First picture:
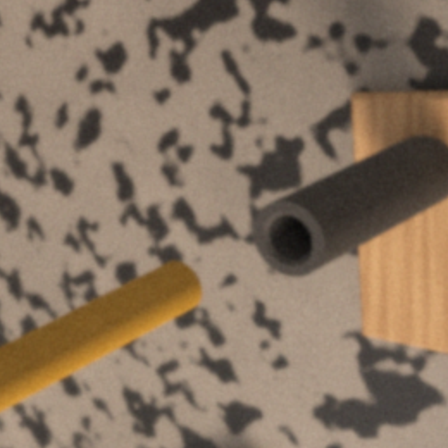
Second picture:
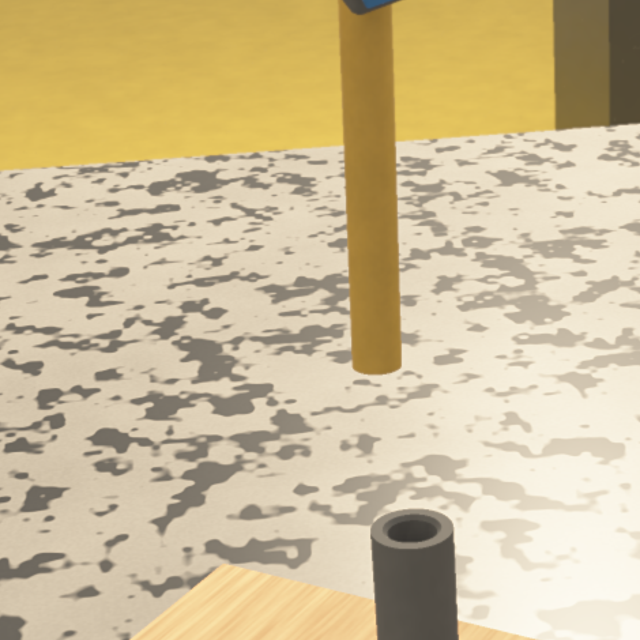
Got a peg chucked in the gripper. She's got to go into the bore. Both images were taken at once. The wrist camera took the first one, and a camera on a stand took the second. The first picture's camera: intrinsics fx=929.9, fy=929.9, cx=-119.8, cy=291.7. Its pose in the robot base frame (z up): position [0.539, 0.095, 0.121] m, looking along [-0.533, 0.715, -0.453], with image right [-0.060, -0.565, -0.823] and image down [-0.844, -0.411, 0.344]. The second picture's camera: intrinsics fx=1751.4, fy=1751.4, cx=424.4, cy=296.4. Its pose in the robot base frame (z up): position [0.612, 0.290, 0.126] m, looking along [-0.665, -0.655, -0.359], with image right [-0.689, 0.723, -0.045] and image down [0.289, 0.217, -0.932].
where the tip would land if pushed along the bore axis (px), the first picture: [301, 223]
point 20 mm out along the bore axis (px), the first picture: [181, 293]
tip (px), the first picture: [181, 284]
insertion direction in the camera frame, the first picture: [0.82, -0.34, 0.45]
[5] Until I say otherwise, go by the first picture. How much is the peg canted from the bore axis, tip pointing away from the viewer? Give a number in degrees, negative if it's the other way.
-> -1
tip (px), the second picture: [377, 365]
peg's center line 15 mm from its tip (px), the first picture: [85, 334]
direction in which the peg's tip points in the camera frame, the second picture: [0.02, 0.94, 0.35]
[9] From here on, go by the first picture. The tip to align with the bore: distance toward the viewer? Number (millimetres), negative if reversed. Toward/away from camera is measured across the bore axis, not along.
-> -3.1
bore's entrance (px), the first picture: [287, 239]
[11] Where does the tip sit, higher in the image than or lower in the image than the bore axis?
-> higher
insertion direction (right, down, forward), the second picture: [0.05, 0.93, 0.36]
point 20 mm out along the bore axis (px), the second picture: [403, 379]
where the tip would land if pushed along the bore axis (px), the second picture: [387, 533]
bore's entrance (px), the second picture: [411, 528]
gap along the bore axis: 22.3 mm
